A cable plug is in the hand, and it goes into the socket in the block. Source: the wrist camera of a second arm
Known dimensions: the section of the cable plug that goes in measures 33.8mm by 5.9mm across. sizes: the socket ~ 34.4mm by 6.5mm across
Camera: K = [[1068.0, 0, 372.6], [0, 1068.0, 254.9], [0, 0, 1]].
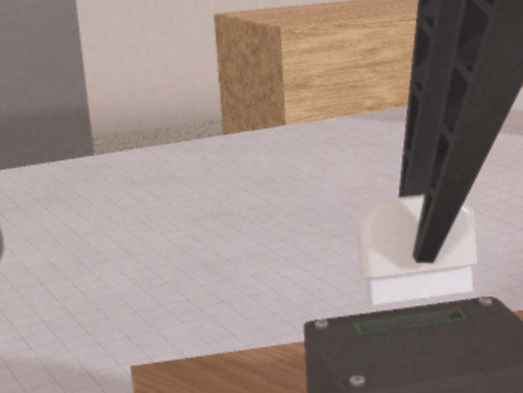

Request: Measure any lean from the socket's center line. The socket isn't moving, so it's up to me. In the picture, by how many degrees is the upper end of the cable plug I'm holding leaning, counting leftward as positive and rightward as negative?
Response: 3°

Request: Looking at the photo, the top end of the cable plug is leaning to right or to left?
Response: left

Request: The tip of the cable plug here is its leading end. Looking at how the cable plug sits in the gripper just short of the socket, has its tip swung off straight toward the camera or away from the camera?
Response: Its tip has swung 9° toward the camera.

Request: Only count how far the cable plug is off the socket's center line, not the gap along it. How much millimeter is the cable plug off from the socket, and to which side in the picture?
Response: 3.4 mm to the right

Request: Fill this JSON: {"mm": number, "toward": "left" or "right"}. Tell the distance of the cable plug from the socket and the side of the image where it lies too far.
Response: {"mm": 3.4, "toward": "right"}
